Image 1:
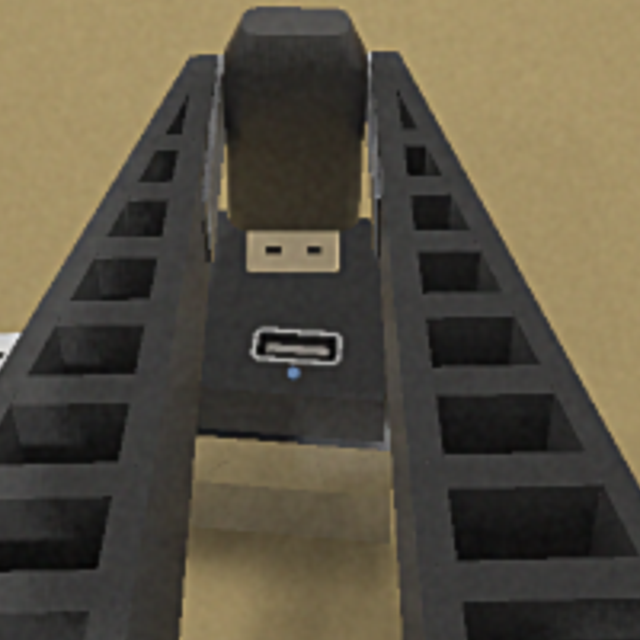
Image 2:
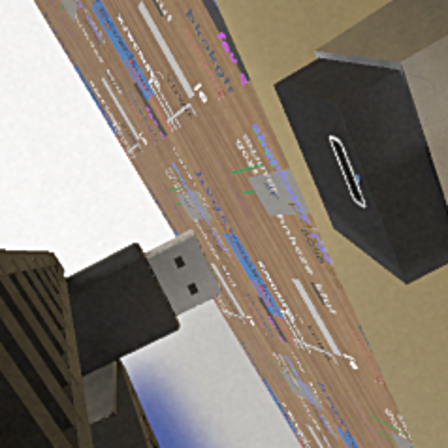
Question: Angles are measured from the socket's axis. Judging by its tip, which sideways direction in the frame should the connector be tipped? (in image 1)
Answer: Right
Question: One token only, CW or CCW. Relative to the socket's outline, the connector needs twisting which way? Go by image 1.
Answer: CW
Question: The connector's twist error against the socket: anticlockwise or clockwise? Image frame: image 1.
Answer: The twist error is anticlockwise.
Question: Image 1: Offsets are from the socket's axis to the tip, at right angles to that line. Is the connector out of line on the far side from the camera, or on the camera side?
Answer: On the camera side, 9 mm.
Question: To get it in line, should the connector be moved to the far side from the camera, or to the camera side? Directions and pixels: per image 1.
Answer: To the far side from the camera, 9 mm.
